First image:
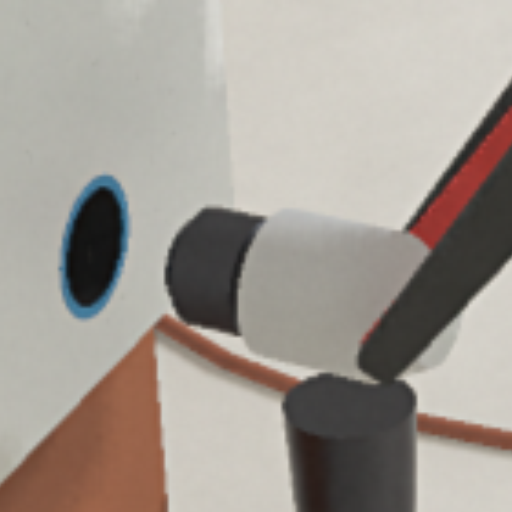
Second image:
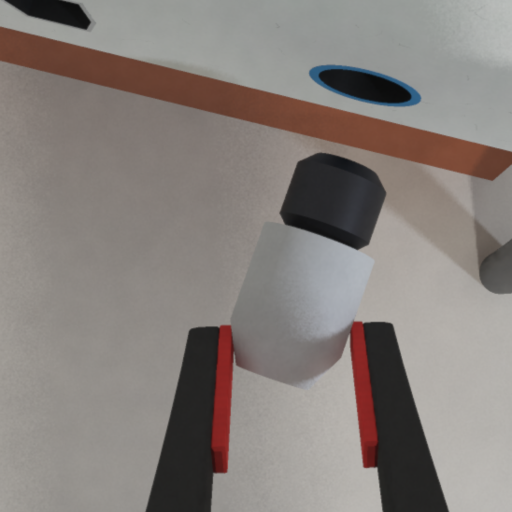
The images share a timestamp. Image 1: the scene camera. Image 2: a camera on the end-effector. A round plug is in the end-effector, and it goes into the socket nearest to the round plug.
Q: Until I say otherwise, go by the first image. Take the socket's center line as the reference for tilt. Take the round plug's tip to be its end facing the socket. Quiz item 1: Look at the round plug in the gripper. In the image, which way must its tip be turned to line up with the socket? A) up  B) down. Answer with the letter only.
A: B
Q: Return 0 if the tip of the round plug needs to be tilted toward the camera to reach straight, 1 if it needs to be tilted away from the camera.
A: 0
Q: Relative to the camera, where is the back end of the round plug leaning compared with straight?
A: Toward the camera
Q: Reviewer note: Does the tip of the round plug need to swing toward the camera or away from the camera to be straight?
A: The tip needs to swing 5.2° toward the camera.
